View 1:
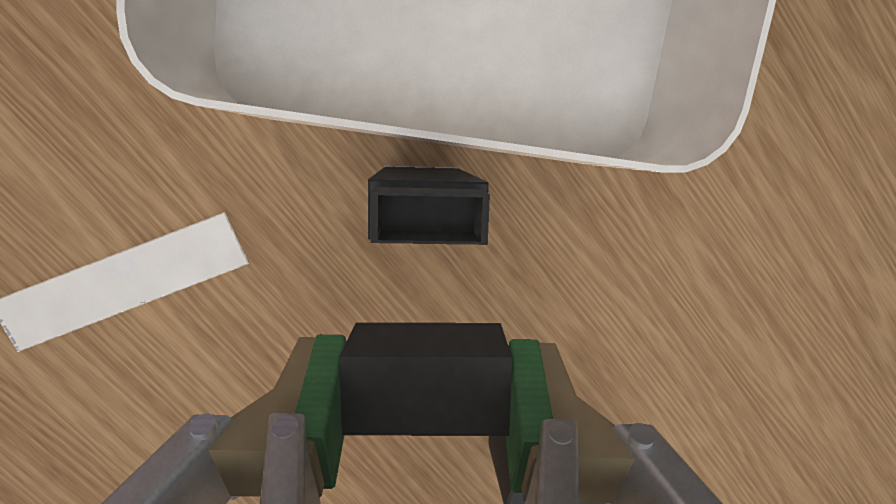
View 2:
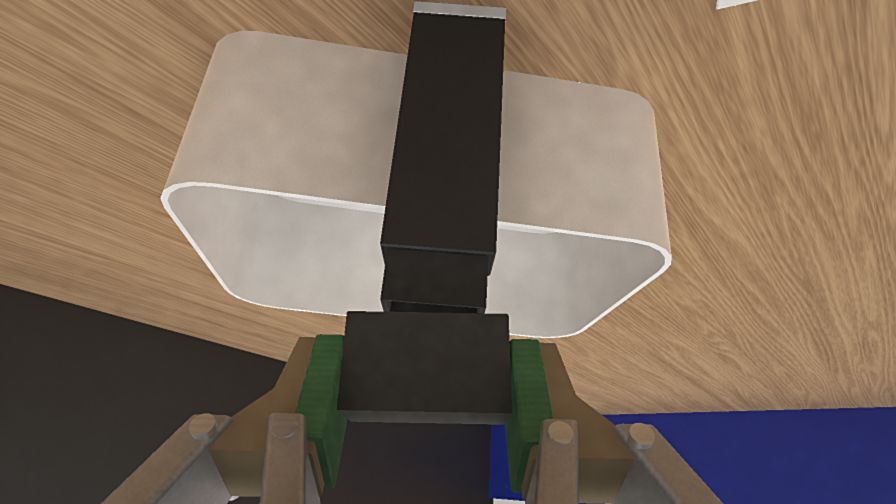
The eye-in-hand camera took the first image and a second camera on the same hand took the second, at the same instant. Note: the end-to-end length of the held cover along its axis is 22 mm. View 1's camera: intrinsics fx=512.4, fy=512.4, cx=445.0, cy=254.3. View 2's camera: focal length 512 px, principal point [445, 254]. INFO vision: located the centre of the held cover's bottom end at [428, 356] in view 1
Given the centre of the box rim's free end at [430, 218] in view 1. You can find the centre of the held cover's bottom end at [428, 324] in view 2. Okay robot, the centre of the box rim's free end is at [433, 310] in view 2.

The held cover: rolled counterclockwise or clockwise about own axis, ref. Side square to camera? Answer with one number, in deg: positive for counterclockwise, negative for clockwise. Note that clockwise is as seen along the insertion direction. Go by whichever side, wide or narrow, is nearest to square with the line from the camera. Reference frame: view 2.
2.3
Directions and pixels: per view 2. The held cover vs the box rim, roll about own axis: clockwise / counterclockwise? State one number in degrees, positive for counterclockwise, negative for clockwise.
1.2
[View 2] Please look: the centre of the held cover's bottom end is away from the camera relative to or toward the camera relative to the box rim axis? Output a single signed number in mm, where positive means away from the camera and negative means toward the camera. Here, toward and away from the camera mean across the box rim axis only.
-33.2
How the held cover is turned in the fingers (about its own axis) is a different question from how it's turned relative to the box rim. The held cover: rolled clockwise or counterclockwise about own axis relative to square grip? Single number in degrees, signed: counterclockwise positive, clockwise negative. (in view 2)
1.2
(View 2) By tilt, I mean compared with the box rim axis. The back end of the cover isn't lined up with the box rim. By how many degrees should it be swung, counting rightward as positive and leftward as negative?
-3.3°
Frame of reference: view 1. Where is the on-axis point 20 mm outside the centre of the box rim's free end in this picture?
[433, 230]
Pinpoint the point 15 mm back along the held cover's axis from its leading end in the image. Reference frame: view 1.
[426, 383]
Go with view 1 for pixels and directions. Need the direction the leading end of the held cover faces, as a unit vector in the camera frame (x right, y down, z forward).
[-0.01, -0.21, 0.98]
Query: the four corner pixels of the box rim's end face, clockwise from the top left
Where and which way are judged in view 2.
[380, 299], [486, 307], [482, 321], [384, 313]
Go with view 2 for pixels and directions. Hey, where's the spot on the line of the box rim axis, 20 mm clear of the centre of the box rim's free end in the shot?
[427, 375]
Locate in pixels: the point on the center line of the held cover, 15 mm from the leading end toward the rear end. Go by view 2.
[426, 387]
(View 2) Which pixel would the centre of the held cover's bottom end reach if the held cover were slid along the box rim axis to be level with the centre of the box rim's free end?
[434, 268]
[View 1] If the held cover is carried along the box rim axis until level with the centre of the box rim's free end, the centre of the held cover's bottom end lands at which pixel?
[426, 335]
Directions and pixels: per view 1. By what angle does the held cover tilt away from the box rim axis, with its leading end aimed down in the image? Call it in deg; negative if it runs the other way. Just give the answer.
-0.2
